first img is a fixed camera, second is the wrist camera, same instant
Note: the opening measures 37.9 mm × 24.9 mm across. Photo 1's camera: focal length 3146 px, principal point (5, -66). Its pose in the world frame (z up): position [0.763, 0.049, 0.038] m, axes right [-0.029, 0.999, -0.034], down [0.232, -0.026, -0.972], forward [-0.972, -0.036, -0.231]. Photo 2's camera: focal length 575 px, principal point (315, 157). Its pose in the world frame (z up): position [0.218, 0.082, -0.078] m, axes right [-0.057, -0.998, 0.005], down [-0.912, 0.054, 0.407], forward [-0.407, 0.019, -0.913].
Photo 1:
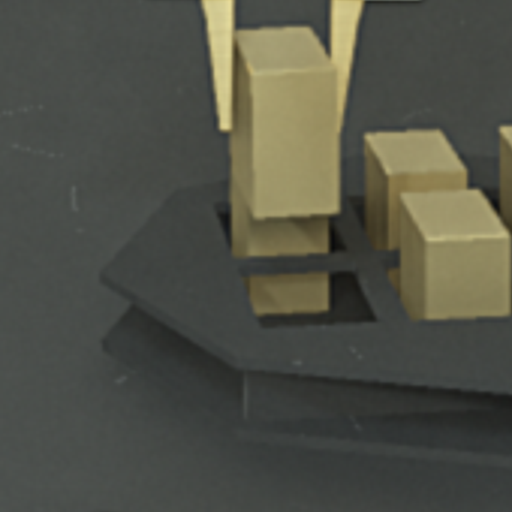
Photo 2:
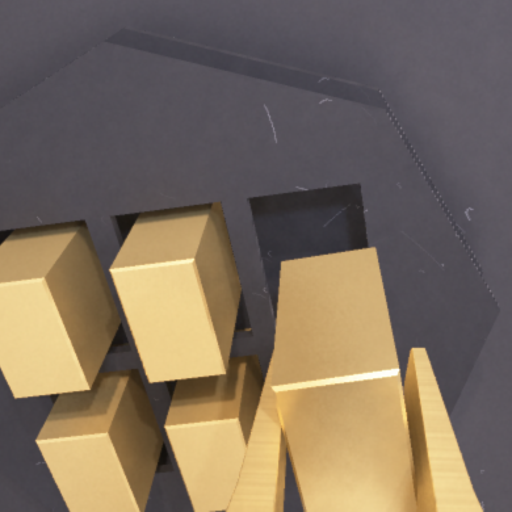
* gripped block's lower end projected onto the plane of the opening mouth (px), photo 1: (285, 298)
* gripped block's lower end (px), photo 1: (284, 193)
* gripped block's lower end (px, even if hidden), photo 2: (340, 319)
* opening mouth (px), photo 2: (315, 263)
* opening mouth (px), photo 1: (308, 293)
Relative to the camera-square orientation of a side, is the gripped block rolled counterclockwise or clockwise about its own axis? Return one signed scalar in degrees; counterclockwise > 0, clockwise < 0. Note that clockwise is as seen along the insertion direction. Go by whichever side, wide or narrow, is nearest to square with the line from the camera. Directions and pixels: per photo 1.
9
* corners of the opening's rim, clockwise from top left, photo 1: (237, 266), (352, 260), (383, 321), (261, 328)
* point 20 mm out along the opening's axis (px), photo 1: (307, 201)
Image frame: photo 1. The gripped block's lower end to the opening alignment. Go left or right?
right
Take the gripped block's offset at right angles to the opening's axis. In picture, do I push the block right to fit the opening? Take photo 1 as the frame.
Yes
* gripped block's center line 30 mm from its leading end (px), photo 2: (351, 455)
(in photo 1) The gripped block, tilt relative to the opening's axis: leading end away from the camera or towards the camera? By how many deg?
away, 1°
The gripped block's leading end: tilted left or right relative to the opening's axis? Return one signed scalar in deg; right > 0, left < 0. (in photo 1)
0
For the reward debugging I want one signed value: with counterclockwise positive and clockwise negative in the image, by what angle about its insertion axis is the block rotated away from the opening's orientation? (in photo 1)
2°
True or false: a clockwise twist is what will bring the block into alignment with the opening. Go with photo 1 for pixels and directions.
True
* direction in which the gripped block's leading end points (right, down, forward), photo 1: [0.04, 0.97, 0.25]
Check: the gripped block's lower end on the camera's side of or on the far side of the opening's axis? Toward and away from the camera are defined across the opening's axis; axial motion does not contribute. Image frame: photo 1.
camera's side
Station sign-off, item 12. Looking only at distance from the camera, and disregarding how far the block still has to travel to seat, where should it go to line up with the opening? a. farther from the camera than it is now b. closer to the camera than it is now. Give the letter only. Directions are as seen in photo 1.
a
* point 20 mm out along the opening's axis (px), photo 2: (316, 321)
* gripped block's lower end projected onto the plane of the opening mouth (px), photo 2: (336, 252)
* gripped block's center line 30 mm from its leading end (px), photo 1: (281, 53)
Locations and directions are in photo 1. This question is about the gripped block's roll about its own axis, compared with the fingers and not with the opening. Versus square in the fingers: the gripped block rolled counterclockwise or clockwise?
counterclockwise
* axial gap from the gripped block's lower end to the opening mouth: 22.8 mm
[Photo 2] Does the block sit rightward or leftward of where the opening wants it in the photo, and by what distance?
Rightward, 4.8 mm
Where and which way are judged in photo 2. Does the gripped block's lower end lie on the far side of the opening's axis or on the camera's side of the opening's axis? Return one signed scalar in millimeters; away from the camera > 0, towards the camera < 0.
-2.6
